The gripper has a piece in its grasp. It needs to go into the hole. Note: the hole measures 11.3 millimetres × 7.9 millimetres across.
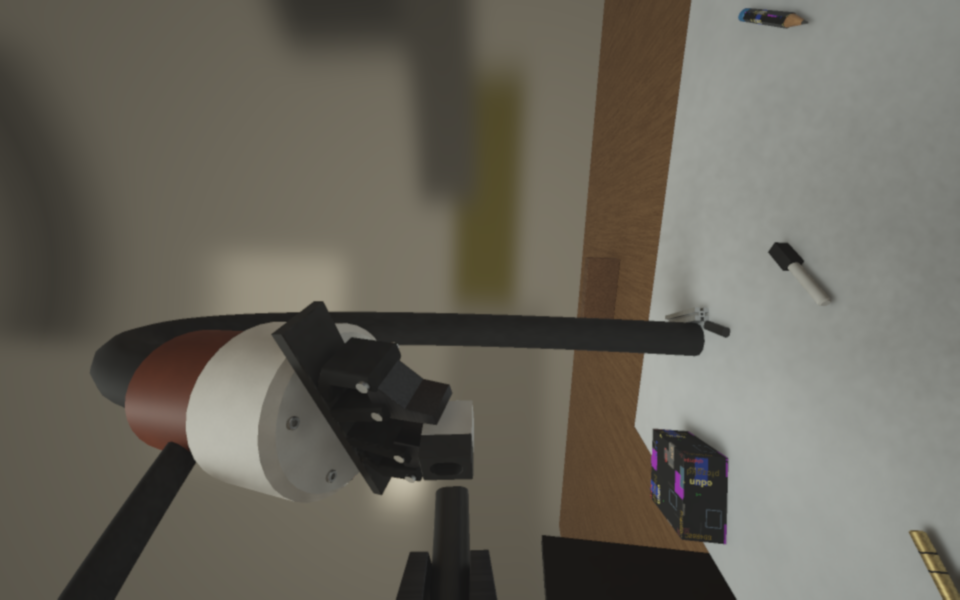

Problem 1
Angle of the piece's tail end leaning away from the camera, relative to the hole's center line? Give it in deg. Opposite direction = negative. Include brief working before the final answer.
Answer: Tip at (452, 492)
20 mm back along its center line: (451, 564)
If it were straight, that would be at (447, 564)
The difference has a component of 0.2 px nearer to the camera
At about 1.39 px/mm, that's 0.2 / 1.39 = 0.1 mm
Its tail end leans asin(0.1 / 20) = 0° that way
Final answer: 0

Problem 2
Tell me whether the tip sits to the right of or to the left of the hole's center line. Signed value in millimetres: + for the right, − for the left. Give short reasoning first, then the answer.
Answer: Tip at (452, 492), hole at (446, 469)
Gap along the axis ≈ 7.2 mm
Pushed straight in, it lands at (453, 471)
Its miss has a component of 7.4 px to the right
Scale that way ≈ 2.85 px/mm
Offset = 7.4 / 2.85 = 2.6 mm
Final answer: +2.6

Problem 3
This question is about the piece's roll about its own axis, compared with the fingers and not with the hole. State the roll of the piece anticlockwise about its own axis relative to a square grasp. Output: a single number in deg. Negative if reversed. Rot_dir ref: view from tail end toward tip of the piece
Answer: -3

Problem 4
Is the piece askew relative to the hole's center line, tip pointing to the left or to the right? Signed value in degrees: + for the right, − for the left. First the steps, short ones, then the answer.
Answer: Tip at (452, 492)
20 mm back along its center line: (451, 564)
If it were straight, that would be at (447, 564)
The difference has a component of 3.8 px to the right
At about 3.51 px/mm, that's 3.8 / 3.51 = 1.1 mm
Its tail end leans asin(1.1 / 20) = 3° that way, so its tip points to the left
Final answer: -3

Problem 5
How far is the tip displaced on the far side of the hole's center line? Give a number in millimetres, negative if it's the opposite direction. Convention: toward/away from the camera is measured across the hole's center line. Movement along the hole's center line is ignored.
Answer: +1.1

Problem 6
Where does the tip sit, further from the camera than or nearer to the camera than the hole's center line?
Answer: further
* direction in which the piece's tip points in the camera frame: [-0.07, -0.56, 0.83]
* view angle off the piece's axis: 63 degrees
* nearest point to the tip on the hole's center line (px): (444, 490)
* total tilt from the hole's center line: 3 degrees
